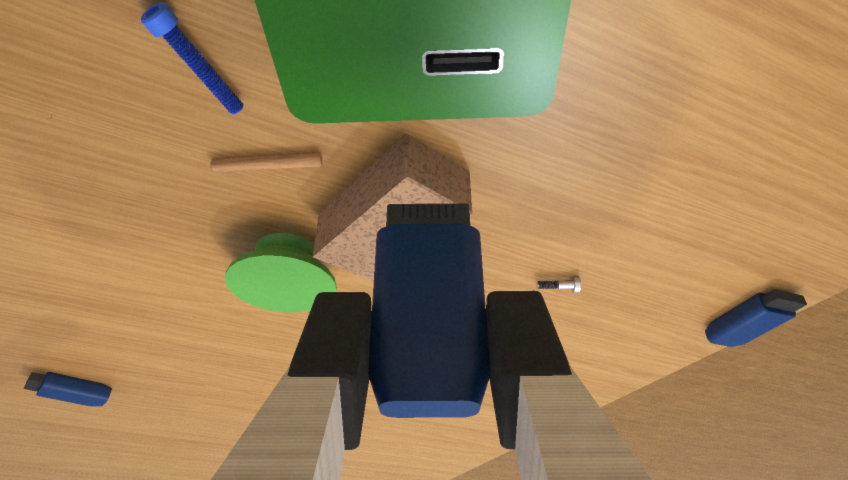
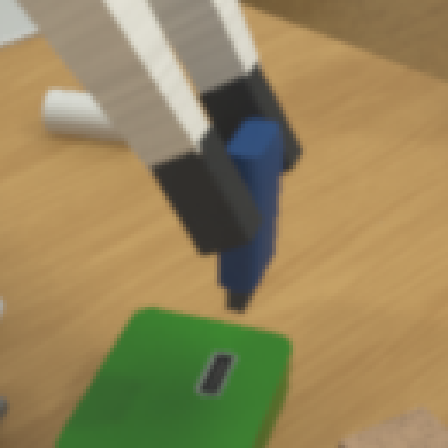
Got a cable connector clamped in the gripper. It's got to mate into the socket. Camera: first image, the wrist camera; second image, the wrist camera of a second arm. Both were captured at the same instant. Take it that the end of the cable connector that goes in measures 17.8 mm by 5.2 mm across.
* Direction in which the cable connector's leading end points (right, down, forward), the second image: [0.05, 0.72, 0.70]
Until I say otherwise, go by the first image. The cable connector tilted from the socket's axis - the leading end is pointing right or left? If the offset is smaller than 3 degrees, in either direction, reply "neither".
neither
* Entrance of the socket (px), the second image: (216, 373)
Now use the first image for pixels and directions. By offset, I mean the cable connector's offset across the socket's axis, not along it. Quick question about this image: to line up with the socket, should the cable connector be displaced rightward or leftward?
It should be displaced rightward.
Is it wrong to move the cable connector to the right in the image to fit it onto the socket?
No
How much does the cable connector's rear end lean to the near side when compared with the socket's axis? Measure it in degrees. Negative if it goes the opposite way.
0
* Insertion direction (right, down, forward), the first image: [0.00, -0.81, 0.59]
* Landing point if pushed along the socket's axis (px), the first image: (427, 94)
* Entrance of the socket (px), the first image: (462, 62)
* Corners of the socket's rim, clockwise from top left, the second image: (217, 352), (234, 356), (216, 395), (197, 391)
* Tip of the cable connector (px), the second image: (245, 292)
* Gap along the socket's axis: 39 mm
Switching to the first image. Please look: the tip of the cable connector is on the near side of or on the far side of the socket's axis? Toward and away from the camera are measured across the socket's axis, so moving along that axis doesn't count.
Far side
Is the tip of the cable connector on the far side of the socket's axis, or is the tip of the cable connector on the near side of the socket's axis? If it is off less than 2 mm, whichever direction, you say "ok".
Far side
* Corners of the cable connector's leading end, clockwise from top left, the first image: (386, 203), (469, 202), (468, 217), (388, 218)
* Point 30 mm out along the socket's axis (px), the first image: (468, 149)
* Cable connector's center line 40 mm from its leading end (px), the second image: (252, 154)
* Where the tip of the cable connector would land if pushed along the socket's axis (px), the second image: (239, 400)
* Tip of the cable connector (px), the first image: (428, 210)
